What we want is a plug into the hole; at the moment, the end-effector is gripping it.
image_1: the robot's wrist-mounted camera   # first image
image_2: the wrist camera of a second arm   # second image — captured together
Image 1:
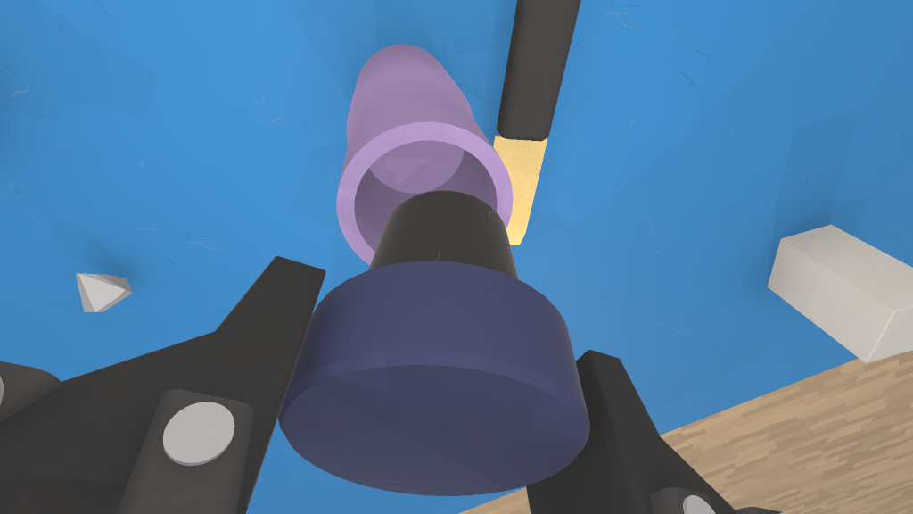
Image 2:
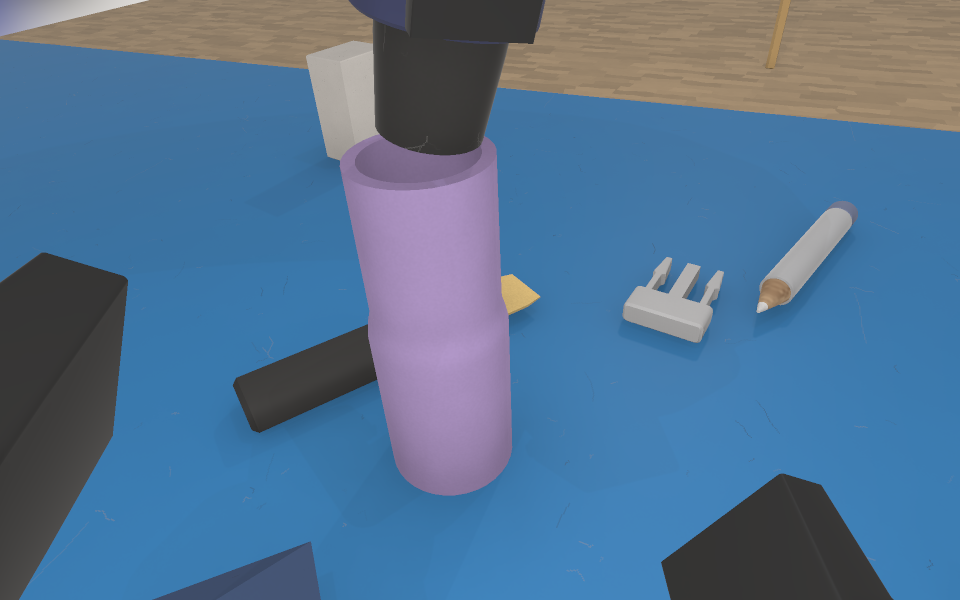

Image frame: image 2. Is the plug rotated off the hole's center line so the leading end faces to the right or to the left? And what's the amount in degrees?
12° left
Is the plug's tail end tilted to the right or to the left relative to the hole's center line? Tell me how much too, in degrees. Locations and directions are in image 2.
12° right
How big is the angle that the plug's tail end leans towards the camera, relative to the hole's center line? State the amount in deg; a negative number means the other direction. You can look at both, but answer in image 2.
4
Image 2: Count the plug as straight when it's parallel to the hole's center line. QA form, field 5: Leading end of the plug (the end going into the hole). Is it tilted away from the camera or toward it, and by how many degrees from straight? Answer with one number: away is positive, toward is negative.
4°
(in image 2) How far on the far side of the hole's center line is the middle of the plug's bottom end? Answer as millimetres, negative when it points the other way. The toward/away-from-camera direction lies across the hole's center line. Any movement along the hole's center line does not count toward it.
6.0
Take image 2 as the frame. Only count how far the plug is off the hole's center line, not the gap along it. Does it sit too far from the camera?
Yes.
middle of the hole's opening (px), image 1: x=427, y=210
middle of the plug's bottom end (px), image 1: x=445, y=242
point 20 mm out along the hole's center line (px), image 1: x=438, y=265
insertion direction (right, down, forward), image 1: [-0.14, -0.55, 0.83]
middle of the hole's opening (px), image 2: x=418, y=154
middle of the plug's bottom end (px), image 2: x=429, y=129
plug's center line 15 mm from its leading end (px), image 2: x=437, y=67
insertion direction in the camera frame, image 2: [0.05, 0.80, 0.60]
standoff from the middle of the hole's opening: 3.6 mm
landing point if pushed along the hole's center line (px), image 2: x=431, y=143
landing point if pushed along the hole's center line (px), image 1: x=443, y=234
